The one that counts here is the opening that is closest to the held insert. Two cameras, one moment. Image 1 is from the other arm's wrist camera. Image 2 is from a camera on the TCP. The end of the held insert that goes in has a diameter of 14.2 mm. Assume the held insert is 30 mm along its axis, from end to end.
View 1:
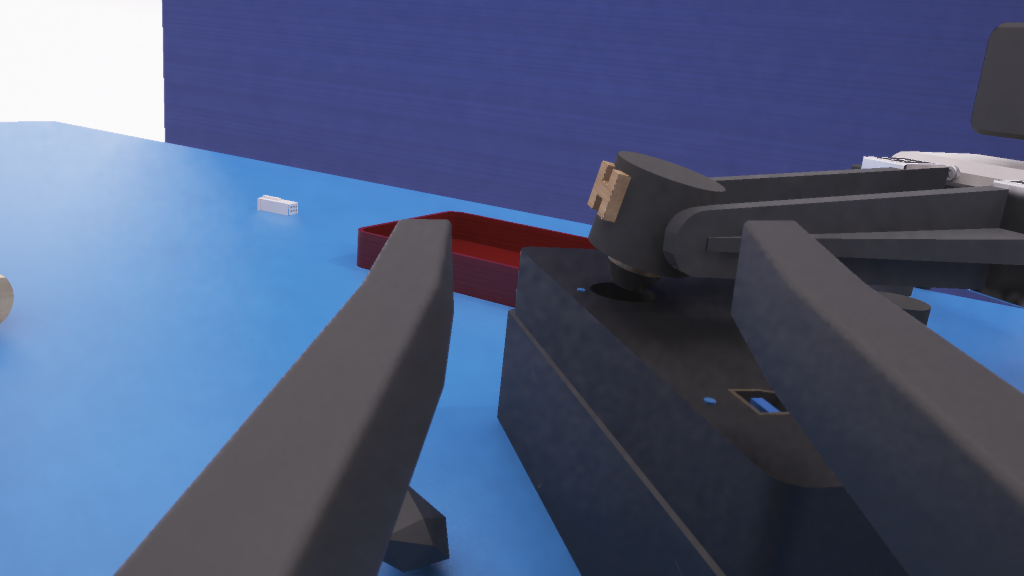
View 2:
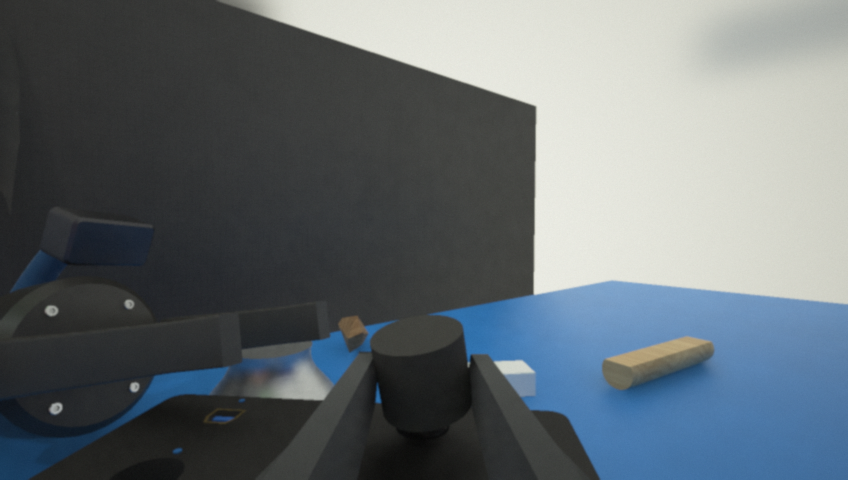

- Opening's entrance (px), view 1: (623, 291)
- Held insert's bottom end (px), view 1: (627, 284)
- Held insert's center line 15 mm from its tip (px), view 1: (649, 228)
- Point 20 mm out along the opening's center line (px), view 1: (634, 211)
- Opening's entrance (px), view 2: (422, 426)
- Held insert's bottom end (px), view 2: (431, 427)
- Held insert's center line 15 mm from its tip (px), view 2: (424, 381)
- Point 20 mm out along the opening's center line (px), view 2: (422, 360)
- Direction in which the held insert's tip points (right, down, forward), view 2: [0.15, 0.97, 0.20]
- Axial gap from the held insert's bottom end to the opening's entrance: 1.1 mm
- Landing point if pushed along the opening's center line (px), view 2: (431, 430)
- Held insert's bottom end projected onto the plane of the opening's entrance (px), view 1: (627, 288)

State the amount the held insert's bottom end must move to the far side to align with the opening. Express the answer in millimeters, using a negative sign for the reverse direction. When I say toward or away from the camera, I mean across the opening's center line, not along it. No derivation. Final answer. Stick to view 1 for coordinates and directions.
-3.7

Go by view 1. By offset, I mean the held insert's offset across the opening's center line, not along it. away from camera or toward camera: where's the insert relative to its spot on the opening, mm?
away from camera, 3.7 mm

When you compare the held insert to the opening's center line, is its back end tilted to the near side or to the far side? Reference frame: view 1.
Near side

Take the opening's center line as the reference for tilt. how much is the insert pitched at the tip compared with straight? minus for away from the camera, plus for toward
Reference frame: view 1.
-3°

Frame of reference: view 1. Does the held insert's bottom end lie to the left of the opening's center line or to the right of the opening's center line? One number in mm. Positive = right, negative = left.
0.9

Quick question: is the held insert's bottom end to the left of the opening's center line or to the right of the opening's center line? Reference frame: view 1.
Right
